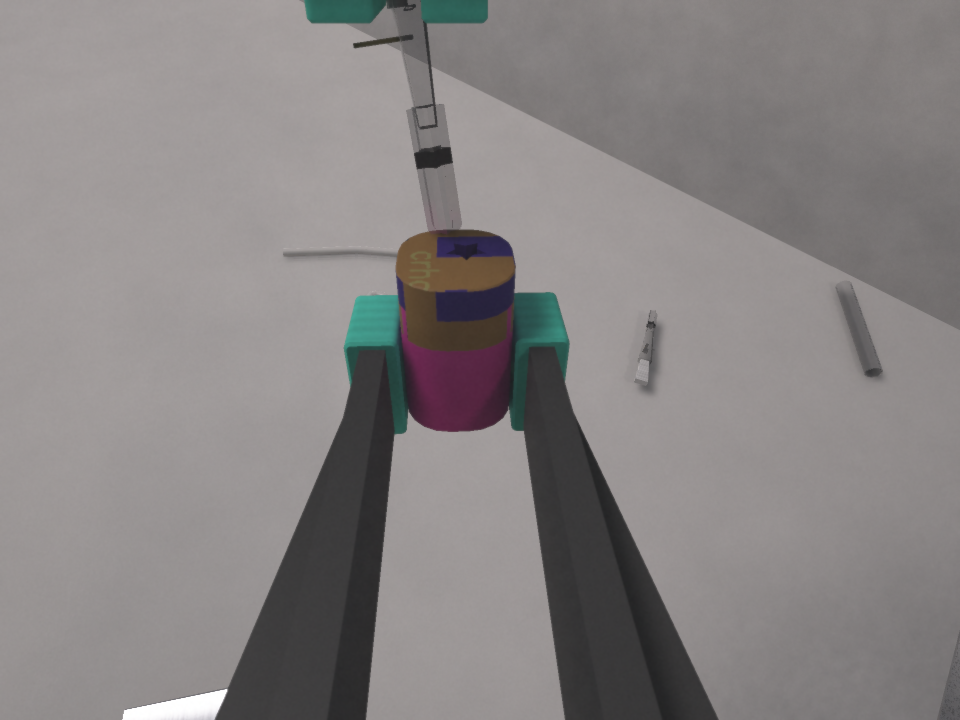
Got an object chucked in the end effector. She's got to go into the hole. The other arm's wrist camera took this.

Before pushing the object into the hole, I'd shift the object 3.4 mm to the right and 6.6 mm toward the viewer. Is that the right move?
Not yet. Tilt the object's tail end 8° to the right and 8° toward the viewer, pivoting on its tip. Roll it 9° clockwise, as seen from its tail end. Then make that move, and slide it straight in.
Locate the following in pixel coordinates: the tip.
x=445, y=230
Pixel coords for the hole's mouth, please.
x=466, y=250
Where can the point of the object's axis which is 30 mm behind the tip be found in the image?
x=411, y=31
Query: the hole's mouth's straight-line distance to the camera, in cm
9.5 cm
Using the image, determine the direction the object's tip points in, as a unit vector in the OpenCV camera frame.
[0.13, 0.86, 0.48]
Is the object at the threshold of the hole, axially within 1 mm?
Yes
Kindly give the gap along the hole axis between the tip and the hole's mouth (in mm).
0.7 mm
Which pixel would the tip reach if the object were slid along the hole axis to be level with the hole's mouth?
x=445, y=233
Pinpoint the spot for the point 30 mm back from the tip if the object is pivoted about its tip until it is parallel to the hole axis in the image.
x=438, y=31
